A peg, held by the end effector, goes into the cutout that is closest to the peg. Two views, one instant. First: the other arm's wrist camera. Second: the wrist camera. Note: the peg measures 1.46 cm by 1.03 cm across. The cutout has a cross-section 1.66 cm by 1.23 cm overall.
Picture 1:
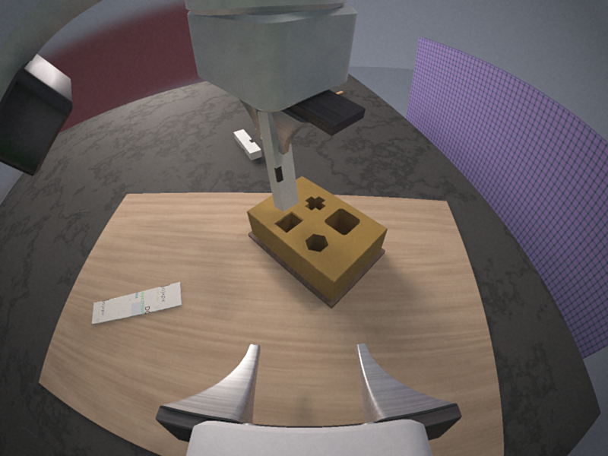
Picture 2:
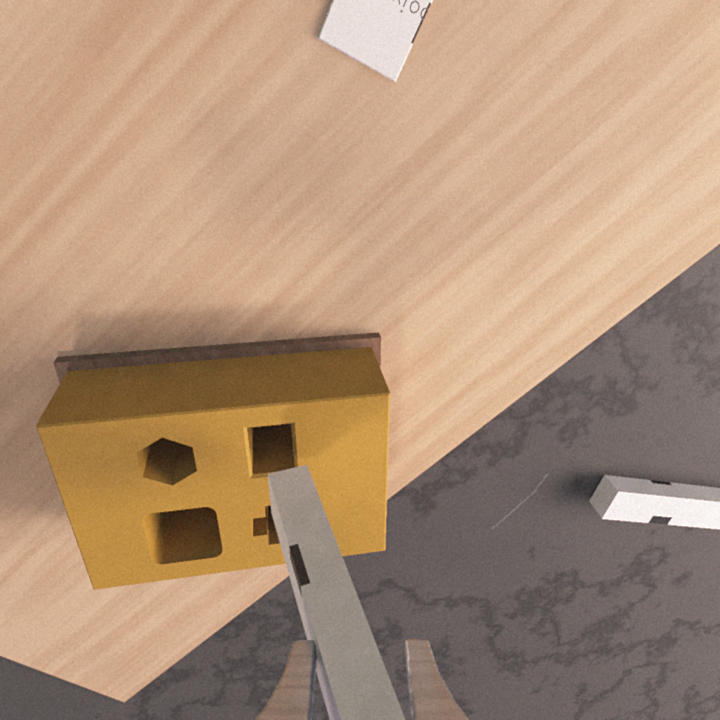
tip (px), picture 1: [286, 204]
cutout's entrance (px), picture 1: [289, 222]
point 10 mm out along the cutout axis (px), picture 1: [288, 212]
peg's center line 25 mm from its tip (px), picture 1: [281, 174]
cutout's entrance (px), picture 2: [271, 451]
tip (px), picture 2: [289, 489]
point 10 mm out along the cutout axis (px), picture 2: [272, 474]
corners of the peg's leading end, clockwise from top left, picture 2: [267, 473], [306, 464], [308, 504], [271, 513]
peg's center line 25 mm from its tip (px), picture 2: [314, 566]
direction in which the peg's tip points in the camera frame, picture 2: [-0.33, -0.52, 0.79]
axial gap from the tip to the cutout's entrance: 14 mm
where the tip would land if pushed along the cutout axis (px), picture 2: [286, 456]
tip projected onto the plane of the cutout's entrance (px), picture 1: [288, 217]
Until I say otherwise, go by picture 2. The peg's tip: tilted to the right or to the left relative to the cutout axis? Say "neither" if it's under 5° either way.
left
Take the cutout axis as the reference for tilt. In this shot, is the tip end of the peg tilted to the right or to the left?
It's tilted to the left.
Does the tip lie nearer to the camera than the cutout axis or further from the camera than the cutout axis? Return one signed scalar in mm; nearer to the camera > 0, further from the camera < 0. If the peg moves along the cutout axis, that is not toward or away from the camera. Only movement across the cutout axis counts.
-2
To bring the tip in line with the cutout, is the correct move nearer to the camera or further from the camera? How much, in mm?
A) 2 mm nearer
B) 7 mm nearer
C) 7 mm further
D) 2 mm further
A
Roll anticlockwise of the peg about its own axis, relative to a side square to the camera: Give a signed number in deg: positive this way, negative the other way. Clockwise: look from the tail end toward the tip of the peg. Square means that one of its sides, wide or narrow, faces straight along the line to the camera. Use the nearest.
-10
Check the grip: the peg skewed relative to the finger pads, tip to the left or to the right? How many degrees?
19° left
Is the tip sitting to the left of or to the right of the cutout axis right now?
right
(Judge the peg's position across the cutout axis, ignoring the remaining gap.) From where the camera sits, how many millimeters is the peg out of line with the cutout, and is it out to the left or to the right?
4 mm, to the right
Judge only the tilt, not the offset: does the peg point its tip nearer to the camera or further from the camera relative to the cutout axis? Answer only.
nearer
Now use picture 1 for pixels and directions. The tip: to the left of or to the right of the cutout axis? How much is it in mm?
1 mm left
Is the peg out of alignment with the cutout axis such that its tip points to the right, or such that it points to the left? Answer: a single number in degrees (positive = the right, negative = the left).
+3
